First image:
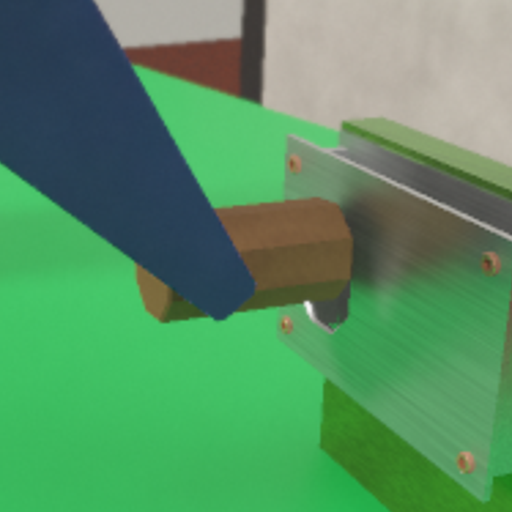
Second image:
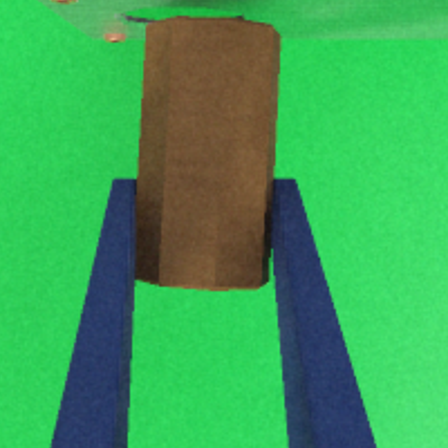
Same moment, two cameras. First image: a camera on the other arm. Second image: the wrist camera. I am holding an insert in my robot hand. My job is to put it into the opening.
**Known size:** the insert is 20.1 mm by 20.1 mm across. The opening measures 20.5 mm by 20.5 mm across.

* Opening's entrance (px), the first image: [323, 281]
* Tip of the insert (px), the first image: [330, 247]
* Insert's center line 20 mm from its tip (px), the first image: [243, 258]
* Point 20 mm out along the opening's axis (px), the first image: [241, 293]
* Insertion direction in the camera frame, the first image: [0.92, -0.14, 0.38]
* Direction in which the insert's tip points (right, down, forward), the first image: [0.93, -0.13, 0.34]
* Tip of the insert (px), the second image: [214, 27]
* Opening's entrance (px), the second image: [181, 19]
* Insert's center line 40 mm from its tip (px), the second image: [200, 281]
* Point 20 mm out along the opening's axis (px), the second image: [179, 136]
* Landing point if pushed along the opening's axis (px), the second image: [214, 7]
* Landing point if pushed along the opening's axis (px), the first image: [342, 245]
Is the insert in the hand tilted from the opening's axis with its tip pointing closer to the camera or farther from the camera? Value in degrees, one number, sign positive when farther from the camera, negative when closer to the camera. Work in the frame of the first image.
-2.1
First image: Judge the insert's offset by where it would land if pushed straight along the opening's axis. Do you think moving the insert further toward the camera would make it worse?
Yes
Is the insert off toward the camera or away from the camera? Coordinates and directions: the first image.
toward the camera
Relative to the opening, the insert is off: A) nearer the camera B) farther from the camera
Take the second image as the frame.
A
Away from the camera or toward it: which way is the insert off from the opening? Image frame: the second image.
toward
